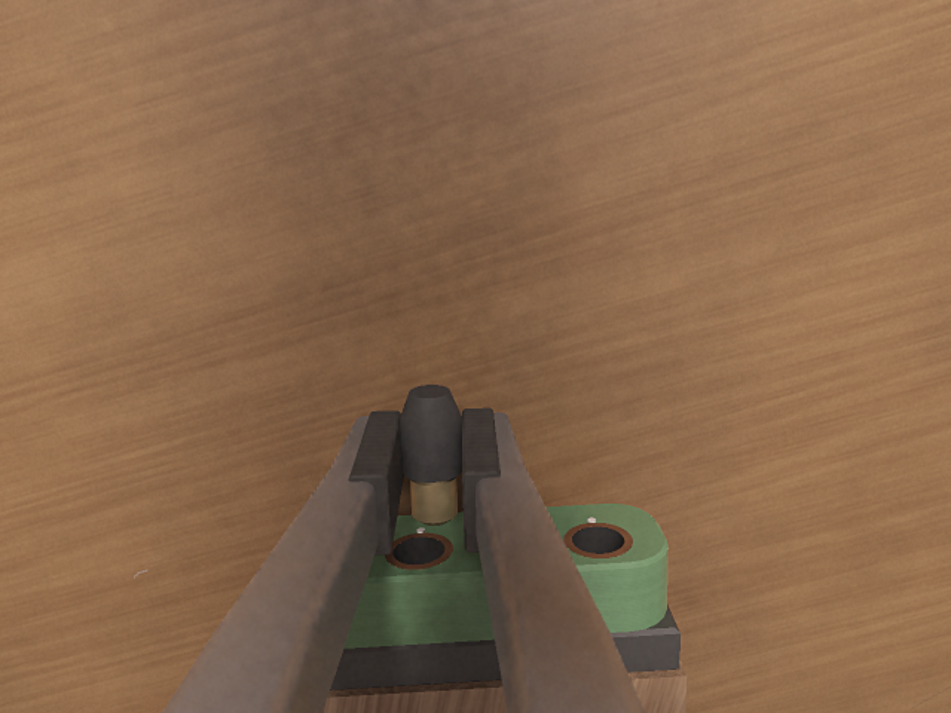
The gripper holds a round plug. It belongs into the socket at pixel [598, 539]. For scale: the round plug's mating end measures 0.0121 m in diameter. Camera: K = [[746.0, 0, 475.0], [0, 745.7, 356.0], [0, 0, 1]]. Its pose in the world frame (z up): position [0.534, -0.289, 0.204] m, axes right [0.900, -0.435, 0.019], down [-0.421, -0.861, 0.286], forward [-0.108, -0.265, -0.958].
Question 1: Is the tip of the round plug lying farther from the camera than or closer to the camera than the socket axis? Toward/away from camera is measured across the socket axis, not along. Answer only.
Farther

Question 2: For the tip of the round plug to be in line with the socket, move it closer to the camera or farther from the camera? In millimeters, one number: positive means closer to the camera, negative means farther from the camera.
13.3

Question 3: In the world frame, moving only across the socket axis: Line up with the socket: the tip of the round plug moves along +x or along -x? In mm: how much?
+x, 37.0 mm

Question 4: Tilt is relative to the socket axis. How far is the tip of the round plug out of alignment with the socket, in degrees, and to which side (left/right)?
2 degrees, left

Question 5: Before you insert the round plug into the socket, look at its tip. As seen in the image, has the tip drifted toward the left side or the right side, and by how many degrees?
The left side, 2 degrees

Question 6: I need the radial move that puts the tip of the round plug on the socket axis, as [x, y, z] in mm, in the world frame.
[37.0, -15.4, 15.1]

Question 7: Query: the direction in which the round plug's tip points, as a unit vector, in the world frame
[-0.41, -0.91, 0.00]

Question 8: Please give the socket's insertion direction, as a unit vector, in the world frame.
[-0.38, -0.92, 0.00]
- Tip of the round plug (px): (434, 517)
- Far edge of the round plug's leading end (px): (436, 510)
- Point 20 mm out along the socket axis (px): (597, 464)
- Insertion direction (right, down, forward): [0.06, 0.96, 0.29]

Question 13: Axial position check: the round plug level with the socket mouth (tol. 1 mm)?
Yes
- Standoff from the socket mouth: 0.3 mm
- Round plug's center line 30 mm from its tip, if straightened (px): (426, 410)
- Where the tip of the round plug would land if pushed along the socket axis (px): (435, 518)
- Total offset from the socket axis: 42.8 mm
